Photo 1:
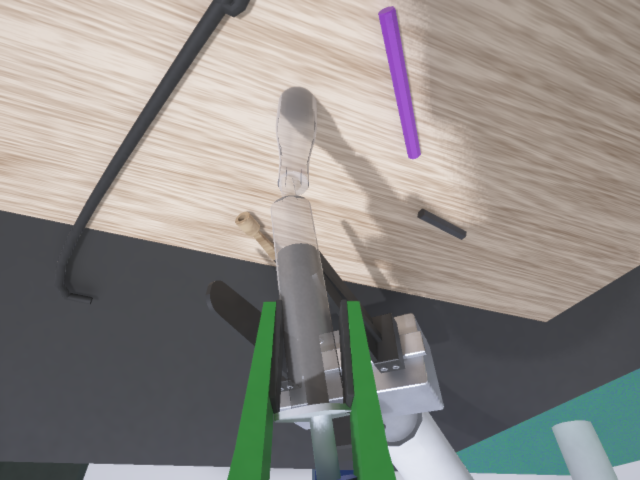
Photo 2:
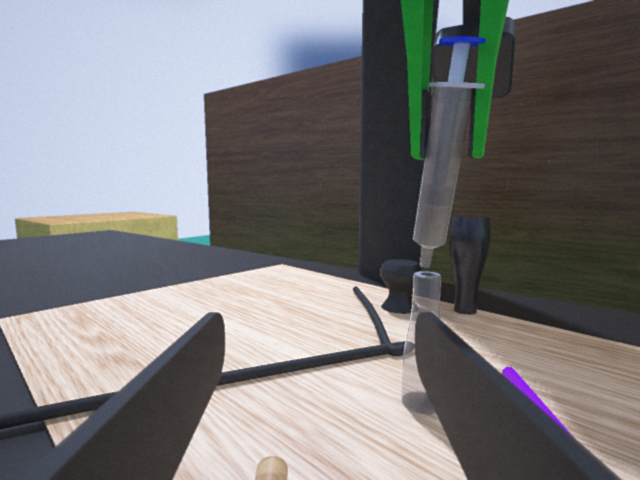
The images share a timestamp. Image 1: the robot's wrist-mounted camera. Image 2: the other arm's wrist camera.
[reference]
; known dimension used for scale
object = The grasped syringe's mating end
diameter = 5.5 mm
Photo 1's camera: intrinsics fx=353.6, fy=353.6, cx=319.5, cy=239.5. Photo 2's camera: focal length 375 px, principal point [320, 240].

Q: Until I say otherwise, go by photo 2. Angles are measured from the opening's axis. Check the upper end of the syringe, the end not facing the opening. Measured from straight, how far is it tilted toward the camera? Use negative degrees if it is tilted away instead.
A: 12.3°
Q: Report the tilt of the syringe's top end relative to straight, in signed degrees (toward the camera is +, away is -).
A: +12.3°
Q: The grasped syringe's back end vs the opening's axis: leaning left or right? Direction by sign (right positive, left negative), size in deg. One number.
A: 6.2
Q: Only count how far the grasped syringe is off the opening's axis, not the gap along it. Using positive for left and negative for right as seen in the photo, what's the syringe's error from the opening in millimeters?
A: +1.3 mm
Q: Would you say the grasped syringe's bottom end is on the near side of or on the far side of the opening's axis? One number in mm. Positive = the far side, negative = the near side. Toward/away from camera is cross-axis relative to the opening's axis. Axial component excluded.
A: 4.6
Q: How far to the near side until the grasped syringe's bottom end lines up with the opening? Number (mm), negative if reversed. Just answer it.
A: 4.6
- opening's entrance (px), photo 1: [293, 184]
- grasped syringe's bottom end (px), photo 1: [286, 180]
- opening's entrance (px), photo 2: [427, 274]
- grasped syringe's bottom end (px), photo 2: [424, 265]
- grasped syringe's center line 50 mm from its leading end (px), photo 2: [442, 157]
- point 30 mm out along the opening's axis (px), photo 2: [430, 207]
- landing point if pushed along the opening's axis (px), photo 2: [424, 271]
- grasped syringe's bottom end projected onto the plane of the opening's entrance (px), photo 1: [287, 175]
